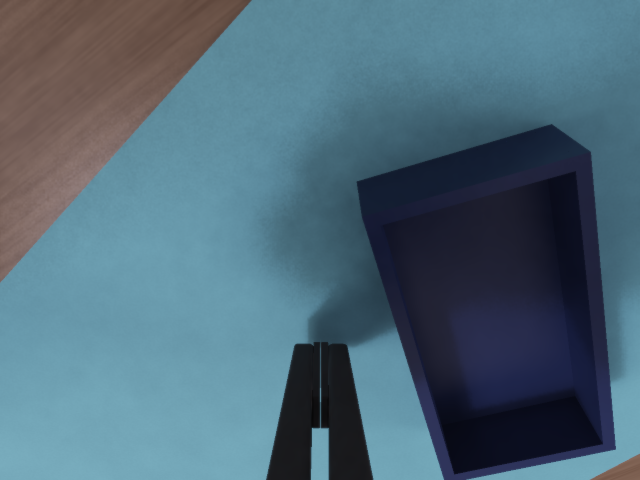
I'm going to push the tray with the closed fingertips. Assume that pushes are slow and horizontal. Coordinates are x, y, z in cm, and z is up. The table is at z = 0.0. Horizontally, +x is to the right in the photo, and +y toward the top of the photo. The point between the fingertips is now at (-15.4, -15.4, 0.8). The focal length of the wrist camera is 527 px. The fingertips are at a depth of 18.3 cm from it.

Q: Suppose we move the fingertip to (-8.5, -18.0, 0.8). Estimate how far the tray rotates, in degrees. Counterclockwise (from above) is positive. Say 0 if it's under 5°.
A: 32

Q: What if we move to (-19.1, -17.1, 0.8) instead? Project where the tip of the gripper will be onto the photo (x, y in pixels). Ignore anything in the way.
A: (217, 393)
